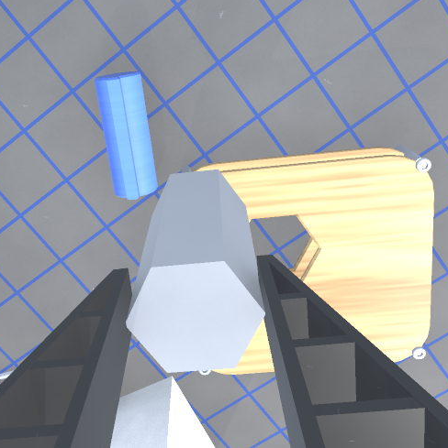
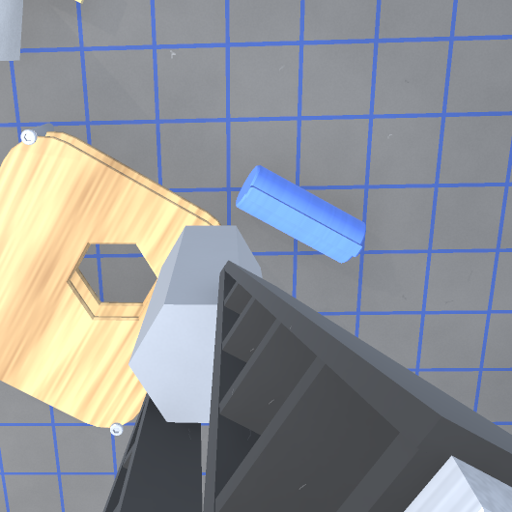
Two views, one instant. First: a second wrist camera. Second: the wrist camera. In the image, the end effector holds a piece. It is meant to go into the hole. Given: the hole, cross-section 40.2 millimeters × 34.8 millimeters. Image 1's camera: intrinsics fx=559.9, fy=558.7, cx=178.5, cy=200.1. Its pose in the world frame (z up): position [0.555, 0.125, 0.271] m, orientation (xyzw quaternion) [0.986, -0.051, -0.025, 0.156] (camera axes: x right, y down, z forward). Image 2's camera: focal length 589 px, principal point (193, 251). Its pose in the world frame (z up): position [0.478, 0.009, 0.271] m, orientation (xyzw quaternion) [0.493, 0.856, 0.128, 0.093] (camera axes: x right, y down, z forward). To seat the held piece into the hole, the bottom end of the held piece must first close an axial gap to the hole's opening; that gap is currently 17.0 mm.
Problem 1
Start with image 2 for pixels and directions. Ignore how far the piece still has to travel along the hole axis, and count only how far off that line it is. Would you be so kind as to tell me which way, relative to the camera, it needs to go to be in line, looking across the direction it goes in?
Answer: Away from the camera
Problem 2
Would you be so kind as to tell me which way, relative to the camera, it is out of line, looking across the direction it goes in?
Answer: Toward the camera
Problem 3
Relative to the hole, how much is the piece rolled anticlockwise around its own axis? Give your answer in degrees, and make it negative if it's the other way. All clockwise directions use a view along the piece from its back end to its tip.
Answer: 1
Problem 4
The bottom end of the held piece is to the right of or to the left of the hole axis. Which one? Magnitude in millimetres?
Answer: Right, 38.0 mm
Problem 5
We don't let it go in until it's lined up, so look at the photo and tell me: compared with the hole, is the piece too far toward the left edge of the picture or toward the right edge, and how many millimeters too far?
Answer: Toward the right edge, 38.0 mm
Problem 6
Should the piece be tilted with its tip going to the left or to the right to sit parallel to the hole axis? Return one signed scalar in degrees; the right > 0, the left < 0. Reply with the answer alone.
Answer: -2
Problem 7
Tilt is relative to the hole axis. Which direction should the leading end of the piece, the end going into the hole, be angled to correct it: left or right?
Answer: left
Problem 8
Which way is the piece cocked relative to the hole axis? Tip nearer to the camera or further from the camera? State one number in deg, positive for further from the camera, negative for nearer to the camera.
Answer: 1
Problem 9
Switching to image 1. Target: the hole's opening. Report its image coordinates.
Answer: (275, 252)
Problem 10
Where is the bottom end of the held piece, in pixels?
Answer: (198, 210)
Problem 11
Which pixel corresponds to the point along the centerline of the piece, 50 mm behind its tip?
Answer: (196, 263)
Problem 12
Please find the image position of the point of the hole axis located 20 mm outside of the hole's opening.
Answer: (281, 271)
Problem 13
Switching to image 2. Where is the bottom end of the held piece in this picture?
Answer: (210, 267)
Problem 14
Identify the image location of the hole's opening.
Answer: (114, 282)
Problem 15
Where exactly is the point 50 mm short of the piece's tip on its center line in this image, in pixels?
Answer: (207, 314)
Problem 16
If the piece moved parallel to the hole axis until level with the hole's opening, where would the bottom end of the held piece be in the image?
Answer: (211, 253)
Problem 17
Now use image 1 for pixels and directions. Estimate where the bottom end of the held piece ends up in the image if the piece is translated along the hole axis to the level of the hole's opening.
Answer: (198, 198)
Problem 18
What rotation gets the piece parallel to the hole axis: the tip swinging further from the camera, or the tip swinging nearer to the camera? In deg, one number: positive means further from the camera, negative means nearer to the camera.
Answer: 2
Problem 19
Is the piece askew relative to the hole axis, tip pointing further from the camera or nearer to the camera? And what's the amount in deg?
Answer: Nearer, 2 degrees
